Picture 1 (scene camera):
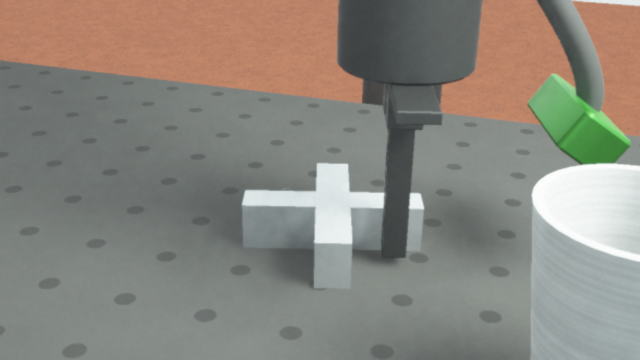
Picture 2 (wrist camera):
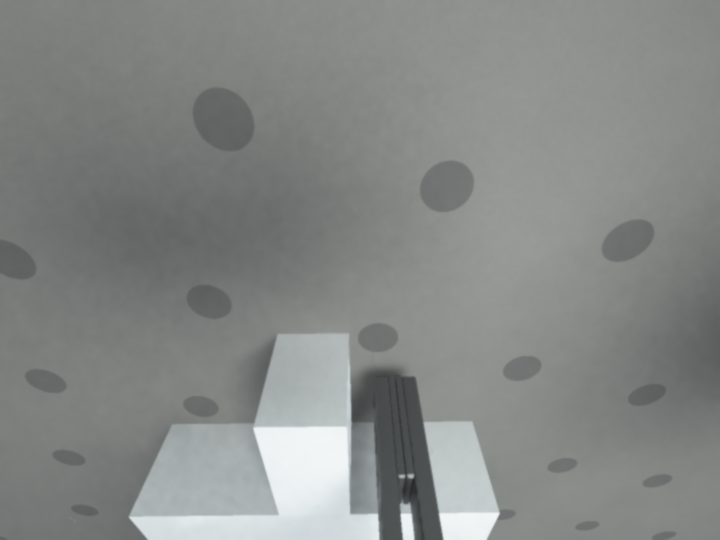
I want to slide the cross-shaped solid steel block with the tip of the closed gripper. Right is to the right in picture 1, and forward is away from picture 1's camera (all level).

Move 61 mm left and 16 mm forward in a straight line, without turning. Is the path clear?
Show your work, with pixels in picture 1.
Path of the gripper's tip: (393, 253) to (284, 237)
Height above the table: 5 mm to 5 mm
After 19 mm, a finger hits the cross-shaped solid steel block at (350, 218).
Answer: No.
